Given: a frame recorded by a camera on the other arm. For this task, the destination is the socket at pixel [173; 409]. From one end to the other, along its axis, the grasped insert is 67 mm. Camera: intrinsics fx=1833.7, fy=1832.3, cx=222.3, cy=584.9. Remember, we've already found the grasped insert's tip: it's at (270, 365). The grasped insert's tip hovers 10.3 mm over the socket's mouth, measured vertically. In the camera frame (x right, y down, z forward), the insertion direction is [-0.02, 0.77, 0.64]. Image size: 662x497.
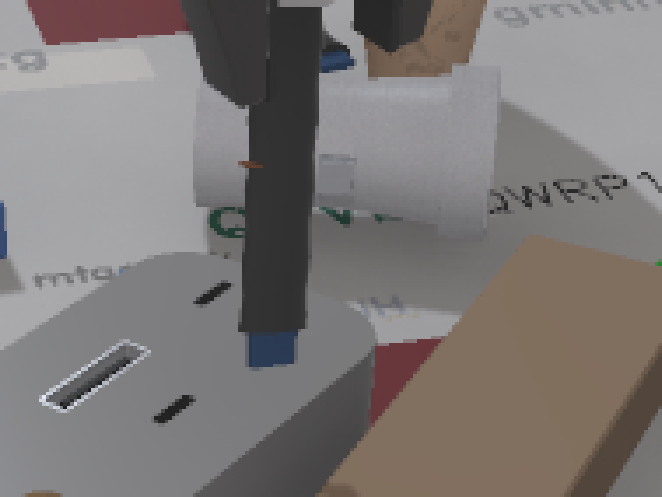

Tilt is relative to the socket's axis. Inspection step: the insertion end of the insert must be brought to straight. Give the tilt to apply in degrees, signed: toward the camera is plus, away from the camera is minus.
-21°
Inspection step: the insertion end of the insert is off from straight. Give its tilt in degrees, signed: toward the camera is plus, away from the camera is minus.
21°
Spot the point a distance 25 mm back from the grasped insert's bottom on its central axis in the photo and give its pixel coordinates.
(279, 192)
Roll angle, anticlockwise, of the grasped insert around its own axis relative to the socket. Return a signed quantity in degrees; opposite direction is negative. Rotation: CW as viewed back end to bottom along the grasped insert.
-16
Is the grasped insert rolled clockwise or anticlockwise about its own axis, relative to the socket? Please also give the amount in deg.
16° clockwise
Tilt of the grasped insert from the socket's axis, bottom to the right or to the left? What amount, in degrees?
1° left
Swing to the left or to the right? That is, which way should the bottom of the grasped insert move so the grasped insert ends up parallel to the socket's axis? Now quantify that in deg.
1° right
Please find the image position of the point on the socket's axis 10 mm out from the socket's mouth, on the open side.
(173, 353)
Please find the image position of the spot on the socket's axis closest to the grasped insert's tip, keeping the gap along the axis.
(173, 351)
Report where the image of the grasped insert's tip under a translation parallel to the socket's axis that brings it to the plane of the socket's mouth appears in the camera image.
(268, 423)
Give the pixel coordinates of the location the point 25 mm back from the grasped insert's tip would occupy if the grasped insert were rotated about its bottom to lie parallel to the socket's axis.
(277, 212)
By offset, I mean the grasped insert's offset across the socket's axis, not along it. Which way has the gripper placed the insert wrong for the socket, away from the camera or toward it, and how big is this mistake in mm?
Toward the camera, 3 mm.
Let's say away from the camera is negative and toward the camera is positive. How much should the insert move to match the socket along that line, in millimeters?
-3 mm
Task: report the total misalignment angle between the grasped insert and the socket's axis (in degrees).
21
